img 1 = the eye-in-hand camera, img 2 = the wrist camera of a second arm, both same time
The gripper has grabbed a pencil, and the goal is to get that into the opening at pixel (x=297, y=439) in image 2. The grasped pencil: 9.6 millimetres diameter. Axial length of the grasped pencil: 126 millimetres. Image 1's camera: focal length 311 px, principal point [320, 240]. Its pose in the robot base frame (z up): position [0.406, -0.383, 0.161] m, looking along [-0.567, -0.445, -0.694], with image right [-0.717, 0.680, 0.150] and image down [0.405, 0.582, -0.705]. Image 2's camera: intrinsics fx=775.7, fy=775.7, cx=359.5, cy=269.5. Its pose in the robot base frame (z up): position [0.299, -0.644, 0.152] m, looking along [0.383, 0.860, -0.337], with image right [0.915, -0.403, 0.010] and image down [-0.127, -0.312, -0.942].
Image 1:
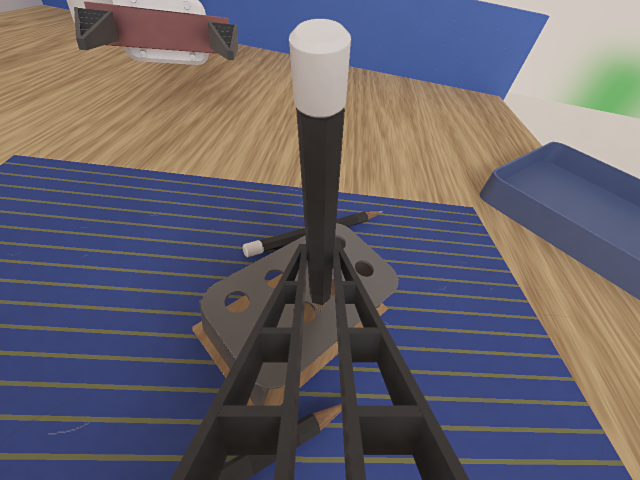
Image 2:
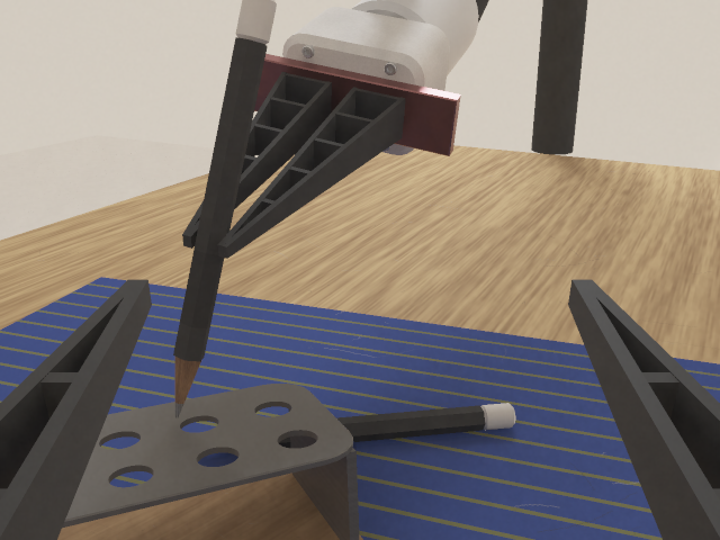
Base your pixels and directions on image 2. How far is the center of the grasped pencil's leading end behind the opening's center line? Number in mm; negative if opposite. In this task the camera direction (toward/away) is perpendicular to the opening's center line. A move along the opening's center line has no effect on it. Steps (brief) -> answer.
Image 2: leading end at [176, 417], opening at [297, 439]
Image 1: leading end at [319, 310], opening at [237, 301]
Let g be the gap along the axis, d the offset away from image 2's camera, and s the offset to the right in image 2
s ≈ -34.8 mm
In image 2 it looks 9.2 mm out along the axis: 0.9 g + 0.44 d + 0.04 s = 9.2
In image 1 it looks -4.5 mm out along the axis: 0.48 g - 0.81 d - 0.33 s = -4.5
Solving: g = 1.6 mm, d = 20.7 mm
Answer: 20.7
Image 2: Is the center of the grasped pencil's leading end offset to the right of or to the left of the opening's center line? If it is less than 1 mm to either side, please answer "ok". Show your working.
Leading end at [176, 417], opening at [297, 439]
Gap along the axis ≈ 1.5 mm
Pushed straight in, it lands at [177, 421]
Its miss has a component of 118.9 px to the left
Scale that way ≈ 3.42 px/mm
Offset = 118.9 / 3.42 = 34.8 mm
Answer: left
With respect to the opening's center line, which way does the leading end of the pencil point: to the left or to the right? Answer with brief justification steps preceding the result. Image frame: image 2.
Leading end at [176, 417]
50 mm back along its center line: [208, 259]
If it were straight, that would be at [161, 258]
The difference has a component of 46.5 px to the right
At about 3.5 px/mm, that's 46.5 / 3.5 = 13.3 mm
Its tail end leans asin(13.3 / 50) = 15° that way, so its leading end points to the left
Answer: left
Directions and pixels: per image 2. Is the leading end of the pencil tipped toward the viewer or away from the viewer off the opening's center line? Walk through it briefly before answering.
If it were straight, the pencil would be seen about 66° from end-on
It's seen about 68° from end-on
Its tail end leans 68 - 66 = 2° away from the viewer, so its leading end points toward the viewer
Answer: toward
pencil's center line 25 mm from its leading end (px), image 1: [319, 290]
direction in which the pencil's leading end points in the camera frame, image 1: [0.00, 0.53, 0.85]
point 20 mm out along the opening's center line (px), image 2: [293, 374]
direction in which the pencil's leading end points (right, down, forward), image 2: [-0.22, 0.96, 0.16]
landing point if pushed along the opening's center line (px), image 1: [319, 312]
